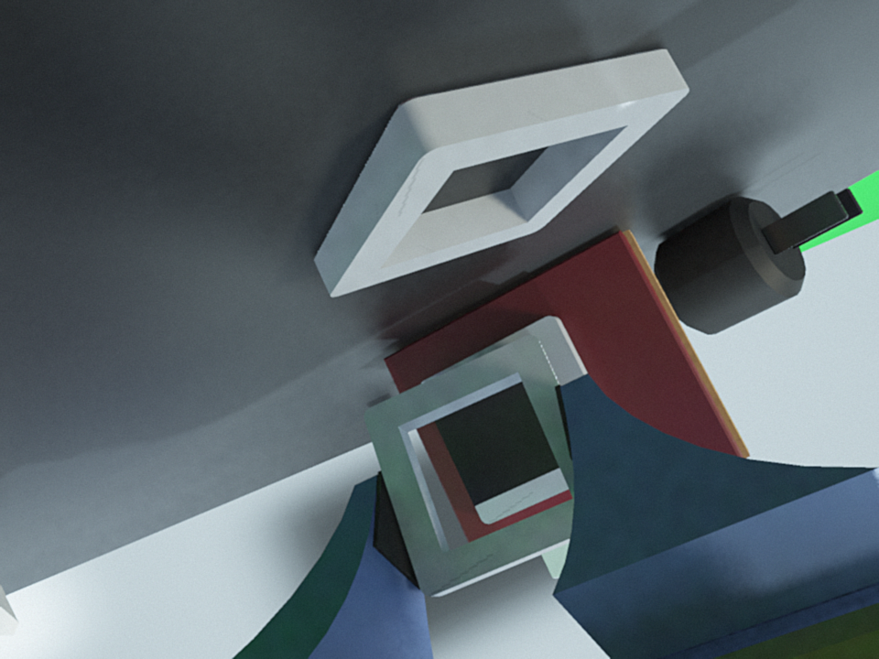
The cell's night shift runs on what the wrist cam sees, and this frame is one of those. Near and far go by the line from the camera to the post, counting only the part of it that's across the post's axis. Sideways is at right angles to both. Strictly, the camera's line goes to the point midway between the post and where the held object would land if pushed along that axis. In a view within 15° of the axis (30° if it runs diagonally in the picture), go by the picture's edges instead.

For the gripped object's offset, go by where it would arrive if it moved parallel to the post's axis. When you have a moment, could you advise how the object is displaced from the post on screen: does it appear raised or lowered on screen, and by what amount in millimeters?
Lowered, 4.2 mm
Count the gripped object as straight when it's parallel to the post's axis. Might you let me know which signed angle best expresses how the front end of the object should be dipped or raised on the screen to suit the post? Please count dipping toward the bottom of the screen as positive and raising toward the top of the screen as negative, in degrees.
-14.9°
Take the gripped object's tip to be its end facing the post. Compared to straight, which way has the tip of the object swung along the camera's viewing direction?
Away from the camera
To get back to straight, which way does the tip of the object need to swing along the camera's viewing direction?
Toward the camera
